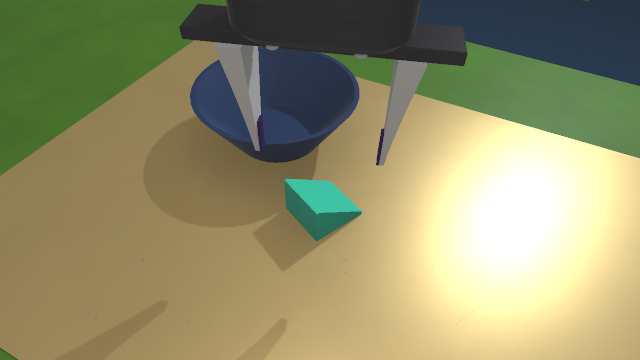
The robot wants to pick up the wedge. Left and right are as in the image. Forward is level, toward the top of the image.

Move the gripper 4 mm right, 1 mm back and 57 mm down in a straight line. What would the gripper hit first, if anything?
Nothing
